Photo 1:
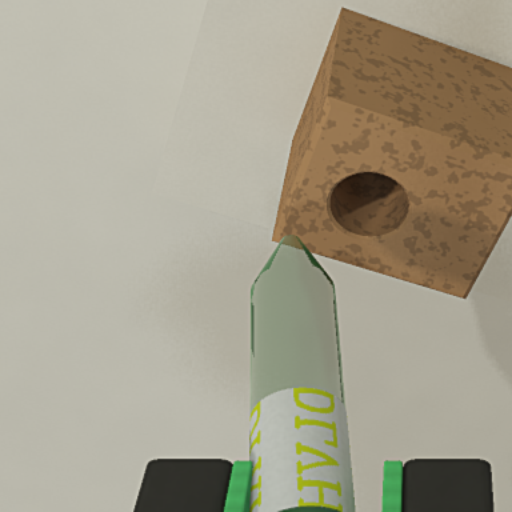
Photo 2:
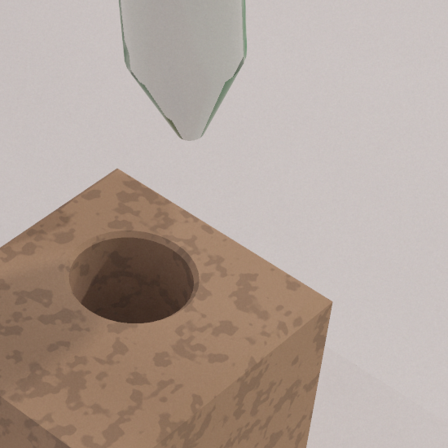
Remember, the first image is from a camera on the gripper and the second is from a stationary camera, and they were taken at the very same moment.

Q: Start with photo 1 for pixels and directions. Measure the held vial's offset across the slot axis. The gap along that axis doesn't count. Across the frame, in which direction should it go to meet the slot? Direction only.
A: right

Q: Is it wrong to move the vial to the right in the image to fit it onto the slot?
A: No

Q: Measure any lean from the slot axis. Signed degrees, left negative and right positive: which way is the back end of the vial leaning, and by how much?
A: +8°

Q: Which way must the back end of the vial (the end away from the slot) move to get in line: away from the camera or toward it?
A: Toward it
